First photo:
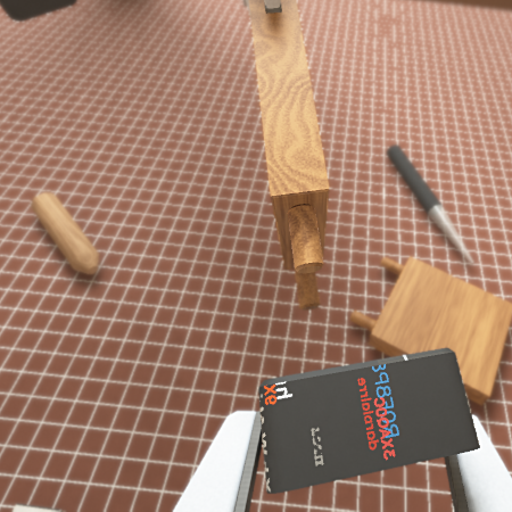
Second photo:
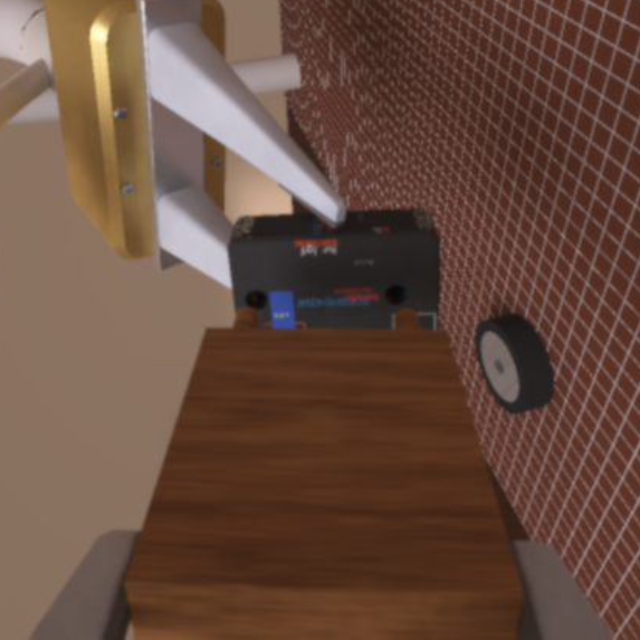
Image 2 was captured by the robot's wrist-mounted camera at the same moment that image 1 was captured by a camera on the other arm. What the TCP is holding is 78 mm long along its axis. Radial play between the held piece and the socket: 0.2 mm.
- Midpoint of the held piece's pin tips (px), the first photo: [309, 292]
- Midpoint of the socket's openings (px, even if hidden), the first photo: [350, 373]
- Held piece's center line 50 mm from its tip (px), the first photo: [286, 123]
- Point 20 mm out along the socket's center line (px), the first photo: [336, 286]
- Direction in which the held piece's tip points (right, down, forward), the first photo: [0.17, 0.88, -0.45]
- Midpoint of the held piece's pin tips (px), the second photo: [326, 316]
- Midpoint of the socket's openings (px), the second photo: [326, 297]
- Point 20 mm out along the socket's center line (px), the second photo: [325, 338]
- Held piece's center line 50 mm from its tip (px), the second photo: [323, 469]
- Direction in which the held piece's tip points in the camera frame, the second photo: [0.05, -0.35, 0.93]
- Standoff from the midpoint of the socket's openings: 19.8 mm
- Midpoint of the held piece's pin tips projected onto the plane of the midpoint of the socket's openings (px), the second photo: [326, 278]
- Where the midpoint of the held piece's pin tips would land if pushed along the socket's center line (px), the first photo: [321, 378]
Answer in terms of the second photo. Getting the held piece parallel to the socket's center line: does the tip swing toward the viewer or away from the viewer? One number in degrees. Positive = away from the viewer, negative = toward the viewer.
0.0
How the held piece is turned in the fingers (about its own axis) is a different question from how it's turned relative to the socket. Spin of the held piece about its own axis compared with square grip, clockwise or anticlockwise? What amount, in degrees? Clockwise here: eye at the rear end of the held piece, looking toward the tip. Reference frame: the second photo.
0.0°
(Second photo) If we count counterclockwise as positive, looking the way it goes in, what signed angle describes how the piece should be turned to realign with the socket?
3.0°
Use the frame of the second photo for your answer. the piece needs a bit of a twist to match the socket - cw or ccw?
ccw
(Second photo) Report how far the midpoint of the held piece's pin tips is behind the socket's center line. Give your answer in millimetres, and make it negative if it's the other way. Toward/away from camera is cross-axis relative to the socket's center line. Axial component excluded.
-6.6
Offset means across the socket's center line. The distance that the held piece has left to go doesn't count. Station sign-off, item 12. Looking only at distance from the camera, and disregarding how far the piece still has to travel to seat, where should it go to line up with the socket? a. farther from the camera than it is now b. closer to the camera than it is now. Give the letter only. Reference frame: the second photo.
a
